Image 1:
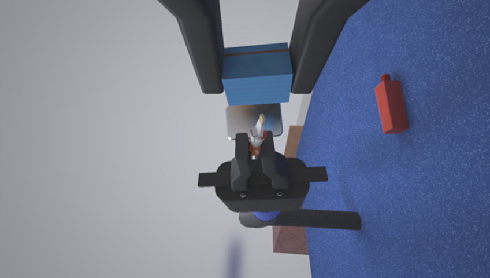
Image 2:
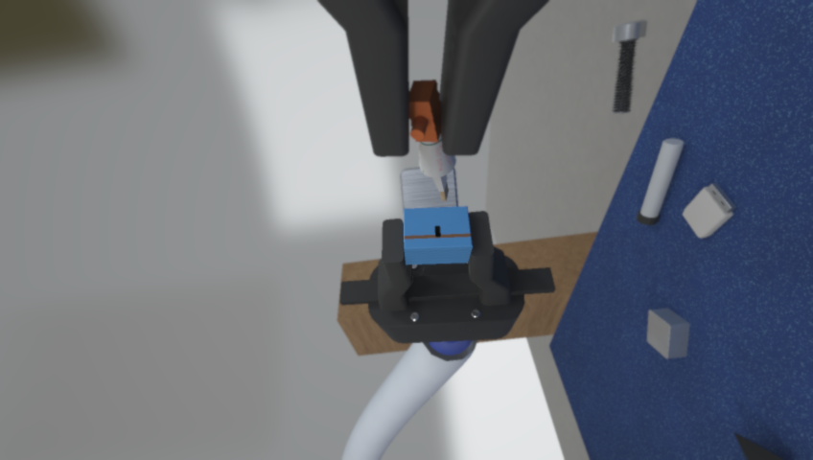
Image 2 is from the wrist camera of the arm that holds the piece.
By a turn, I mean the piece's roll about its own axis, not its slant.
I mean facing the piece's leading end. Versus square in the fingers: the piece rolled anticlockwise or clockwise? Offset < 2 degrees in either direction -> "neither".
anticlockwise
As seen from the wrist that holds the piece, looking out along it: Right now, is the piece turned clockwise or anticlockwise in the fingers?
clockwise
